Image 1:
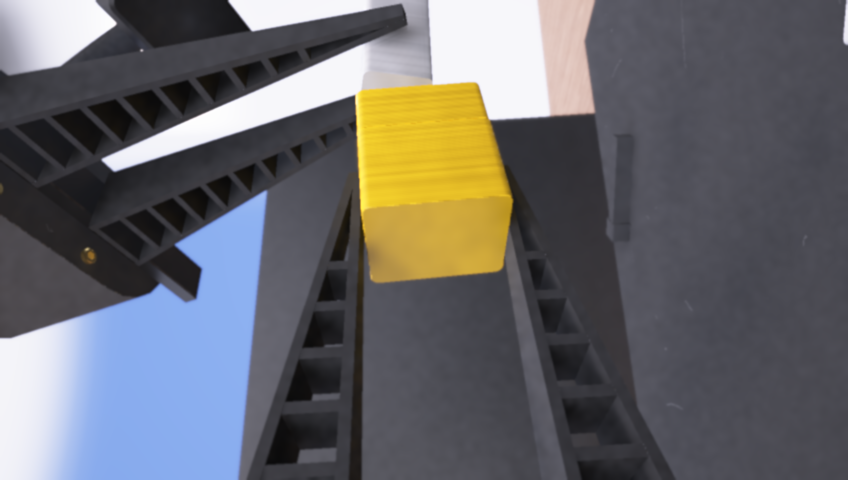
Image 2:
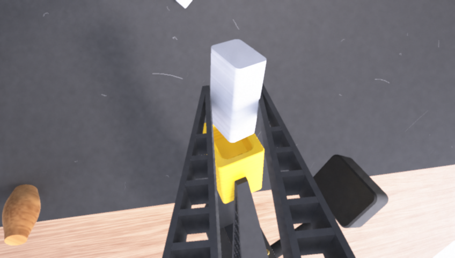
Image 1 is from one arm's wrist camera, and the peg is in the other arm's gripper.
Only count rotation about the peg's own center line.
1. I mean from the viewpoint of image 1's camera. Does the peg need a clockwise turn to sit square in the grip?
No
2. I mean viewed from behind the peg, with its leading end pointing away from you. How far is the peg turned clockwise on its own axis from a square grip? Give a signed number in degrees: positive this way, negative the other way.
-30
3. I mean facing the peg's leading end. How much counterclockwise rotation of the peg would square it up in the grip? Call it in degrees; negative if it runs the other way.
30
